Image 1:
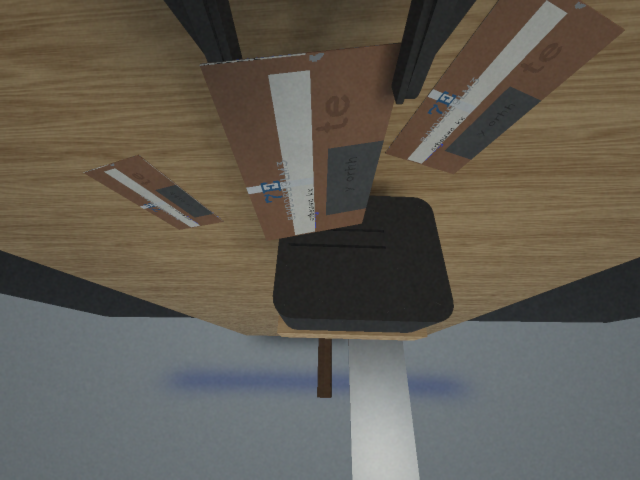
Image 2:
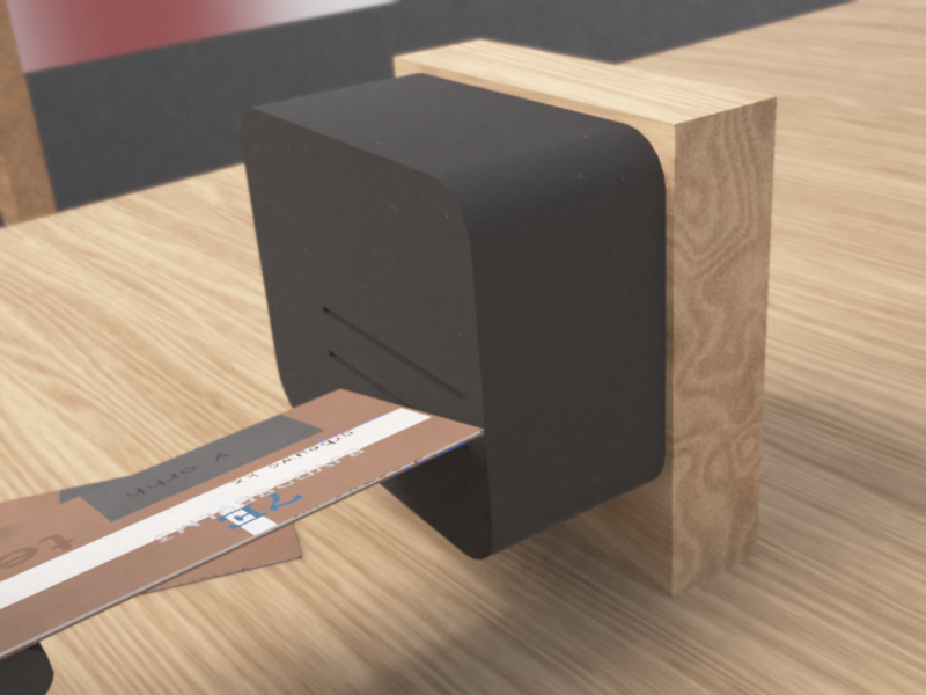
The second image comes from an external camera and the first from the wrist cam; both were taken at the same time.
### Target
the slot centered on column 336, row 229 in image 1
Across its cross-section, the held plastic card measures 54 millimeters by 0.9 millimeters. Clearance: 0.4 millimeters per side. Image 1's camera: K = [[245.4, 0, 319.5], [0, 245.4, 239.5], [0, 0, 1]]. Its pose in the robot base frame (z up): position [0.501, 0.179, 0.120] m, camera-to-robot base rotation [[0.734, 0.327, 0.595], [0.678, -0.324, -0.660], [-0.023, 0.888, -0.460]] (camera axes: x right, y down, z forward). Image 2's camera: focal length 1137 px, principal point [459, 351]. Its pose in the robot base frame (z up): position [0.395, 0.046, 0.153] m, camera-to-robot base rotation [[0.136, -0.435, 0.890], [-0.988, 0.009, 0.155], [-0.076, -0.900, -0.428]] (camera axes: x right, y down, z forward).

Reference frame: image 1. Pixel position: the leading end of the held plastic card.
[315, 231]

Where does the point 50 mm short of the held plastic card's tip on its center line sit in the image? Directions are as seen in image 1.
[312, 162]

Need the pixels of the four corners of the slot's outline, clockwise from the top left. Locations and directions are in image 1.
[291, 226], [382, 229], [382, 232], [290, 229]

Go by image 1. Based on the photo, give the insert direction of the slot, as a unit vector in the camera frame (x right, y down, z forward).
[-0.02, 0.46, 0.89]

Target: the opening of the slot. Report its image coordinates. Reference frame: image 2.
[393, 397]

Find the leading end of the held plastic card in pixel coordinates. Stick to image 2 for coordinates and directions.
[405, 408]

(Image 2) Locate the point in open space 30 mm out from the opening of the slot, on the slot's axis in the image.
[254, 447]

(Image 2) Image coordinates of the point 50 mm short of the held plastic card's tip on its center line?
[154, 518]

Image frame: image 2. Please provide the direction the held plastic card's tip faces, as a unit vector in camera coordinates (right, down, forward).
[0.81, -0.34, 0.47]

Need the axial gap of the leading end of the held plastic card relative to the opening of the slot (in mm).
4 mm

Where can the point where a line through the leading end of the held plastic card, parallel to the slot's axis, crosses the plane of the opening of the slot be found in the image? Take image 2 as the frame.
[424, 401]

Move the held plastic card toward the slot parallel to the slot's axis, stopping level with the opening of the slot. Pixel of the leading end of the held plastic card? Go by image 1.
[315, 235]

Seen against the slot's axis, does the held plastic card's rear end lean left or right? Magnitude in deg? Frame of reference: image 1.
left, 2 deg

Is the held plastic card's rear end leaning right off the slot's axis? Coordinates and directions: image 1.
no

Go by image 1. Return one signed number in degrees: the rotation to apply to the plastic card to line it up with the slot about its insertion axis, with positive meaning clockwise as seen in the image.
13

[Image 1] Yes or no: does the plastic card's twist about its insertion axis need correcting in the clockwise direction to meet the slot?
Yes

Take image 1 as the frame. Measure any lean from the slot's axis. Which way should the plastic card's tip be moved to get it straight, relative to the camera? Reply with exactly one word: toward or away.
away

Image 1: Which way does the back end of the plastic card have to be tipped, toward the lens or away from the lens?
Toward the lens

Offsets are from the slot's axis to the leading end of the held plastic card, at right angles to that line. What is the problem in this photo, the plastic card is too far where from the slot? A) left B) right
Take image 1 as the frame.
A

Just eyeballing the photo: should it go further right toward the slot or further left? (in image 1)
It should go further right.

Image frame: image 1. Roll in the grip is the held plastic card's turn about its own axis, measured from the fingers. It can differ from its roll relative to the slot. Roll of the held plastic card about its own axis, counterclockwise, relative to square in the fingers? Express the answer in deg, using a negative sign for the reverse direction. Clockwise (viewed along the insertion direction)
12

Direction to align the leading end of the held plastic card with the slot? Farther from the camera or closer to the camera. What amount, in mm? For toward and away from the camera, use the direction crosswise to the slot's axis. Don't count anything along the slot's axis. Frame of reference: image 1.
farther, 5 mm

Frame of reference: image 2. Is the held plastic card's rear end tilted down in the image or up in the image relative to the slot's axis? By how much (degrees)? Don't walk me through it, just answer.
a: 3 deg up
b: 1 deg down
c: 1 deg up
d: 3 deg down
d
